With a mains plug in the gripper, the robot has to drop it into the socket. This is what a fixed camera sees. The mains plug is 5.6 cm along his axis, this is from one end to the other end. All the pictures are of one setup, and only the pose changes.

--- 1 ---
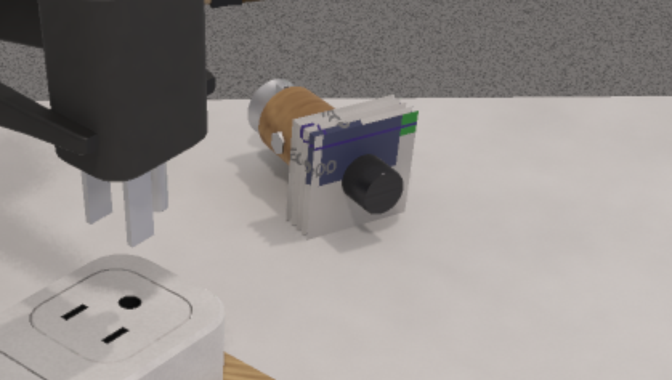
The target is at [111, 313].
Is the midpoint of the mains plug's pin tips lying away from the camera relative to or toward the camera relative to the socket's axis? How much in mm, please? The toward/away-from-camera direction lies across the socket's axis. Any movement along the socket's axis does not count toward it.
2 mm away
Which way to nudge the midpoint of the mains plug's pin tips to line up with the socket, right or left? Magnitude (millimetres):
6 mm left
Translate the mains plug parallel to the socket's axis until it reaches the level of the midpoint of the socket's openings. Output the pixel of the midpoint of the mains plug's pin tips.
[139, 306]
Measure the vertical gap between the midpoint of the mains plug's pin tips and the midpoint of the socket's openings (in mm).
23

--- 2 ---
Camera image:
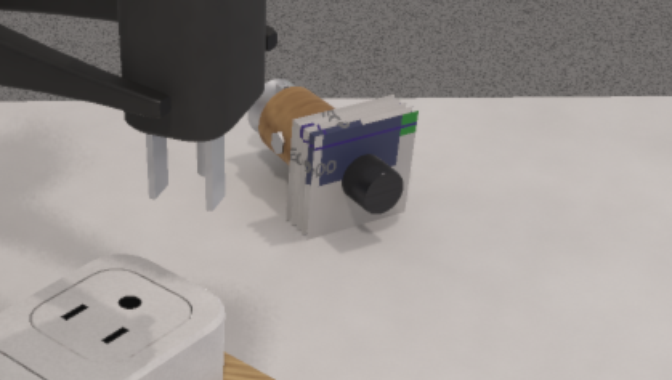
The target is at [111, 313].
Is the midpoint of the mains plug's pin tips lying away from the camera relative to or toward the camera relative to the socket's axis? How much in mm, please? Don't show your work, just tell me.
2 mm away
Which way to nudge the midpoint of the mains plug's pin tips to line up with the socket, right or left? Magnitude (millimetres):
19 mm left
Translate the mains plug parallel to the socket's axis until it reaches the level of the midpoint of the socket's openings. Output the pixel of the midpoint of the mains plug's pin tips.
[195, 306]
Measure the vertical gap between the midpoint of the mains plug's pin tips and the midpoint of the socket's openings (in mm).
30

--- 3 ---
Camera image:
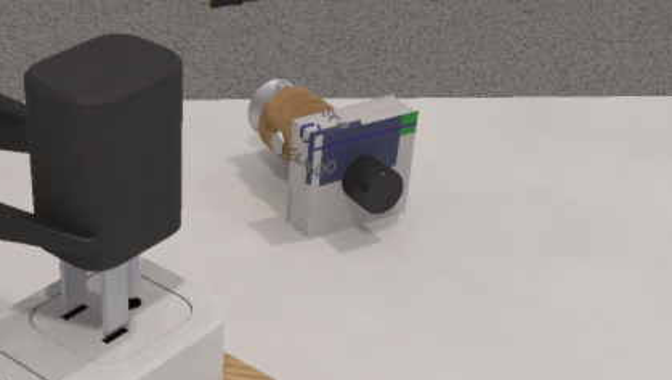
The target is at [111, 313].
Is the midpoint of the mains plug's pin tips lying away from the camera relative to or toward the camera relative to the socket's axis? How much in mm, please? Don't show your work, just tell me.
0 mm
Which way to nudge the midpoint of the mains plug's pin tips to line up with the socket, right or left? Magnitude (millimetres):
0 mm
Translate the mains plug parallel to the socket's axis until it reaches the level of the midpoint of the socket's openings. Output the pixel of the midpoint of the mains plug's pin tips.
[112, 314]
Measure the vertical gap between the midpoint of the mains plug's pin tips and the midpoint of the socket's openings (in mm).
3

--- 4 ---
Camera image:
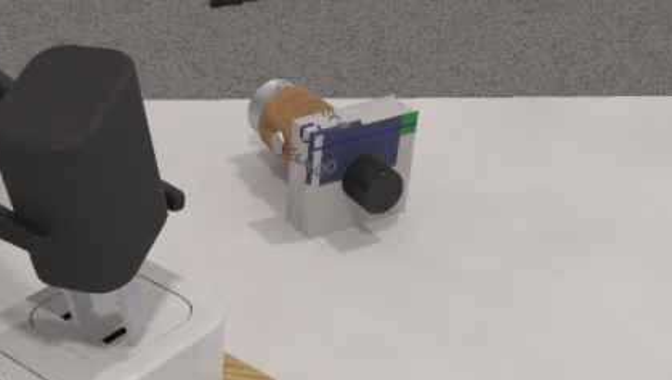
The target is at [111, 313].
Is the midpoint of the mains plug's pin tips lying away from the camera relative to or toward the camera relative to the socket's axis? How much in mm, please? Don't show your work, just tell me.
5 mm toward
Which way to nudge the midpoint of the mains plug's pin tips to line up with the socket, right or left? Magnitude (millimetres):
2 mm left
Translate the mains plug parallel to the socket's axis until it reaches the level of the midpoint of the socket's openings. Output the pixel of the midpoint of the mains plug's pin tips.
[121, 325]
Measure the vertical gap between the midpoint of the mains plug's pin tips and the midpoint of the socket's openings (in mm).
5

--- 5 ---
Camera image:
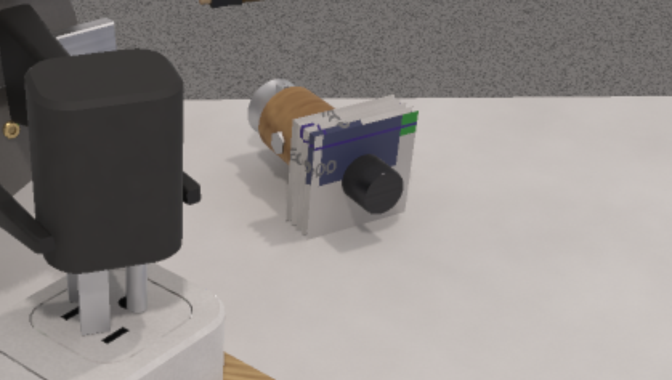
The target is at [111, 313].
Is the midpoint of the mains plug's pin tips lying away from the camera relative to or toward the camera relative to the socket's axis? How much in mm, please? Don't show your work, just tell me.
0 mm
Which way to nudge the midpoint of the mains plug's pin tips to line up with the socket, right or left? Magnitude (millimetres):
0 mm
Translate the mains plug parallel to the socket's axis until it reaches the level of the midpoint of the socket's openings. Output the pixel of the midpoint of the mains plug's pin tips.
[111, 312]
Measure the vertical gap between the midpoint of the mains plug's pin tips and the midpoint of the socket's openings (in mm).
0

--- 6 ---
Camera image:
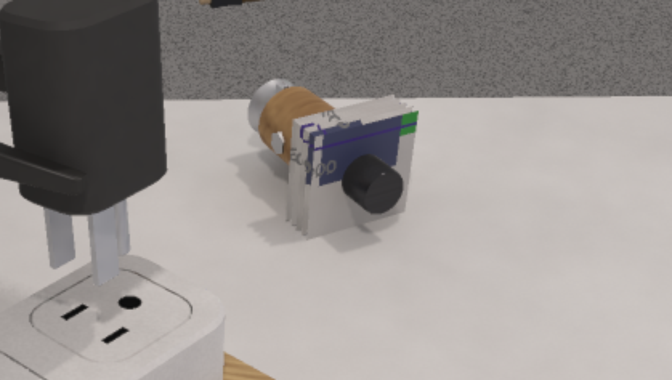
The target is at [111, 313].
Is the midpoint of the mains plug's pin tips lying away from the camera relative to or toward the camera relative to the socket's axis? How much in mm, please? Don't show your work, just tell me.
1 mm toward
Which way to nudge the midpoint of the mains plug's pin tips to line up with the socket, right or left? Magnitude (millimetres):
2 mm right
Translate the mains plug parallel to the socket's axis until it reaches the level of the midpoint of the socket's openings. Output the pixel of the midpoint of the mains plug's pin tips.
[103, 316]
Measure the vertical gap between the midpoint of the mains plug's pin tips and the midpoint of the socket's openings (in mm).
14

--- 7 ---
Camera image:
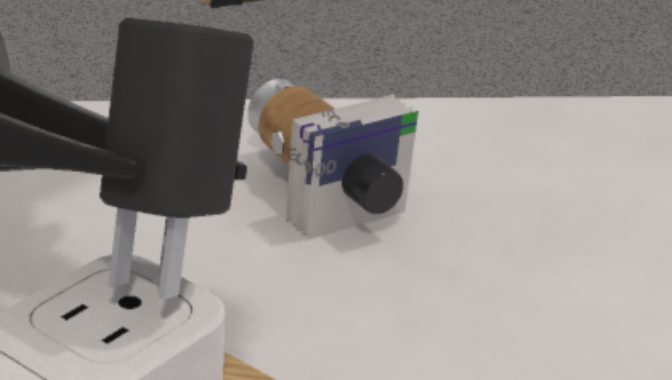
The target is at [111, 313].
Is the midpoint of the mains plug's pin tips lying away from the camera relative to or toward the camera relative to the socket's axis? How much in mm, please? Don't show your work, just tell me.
3 mm away
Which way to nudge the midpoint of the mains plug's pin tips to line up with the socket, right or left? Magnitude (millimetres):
10 mm left
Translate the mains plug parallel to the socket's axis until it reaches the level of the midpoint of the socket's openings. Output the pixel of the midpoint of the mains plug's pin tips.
[154, 304]
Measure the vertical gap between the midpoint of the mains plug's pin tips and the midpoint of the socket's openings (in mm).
4
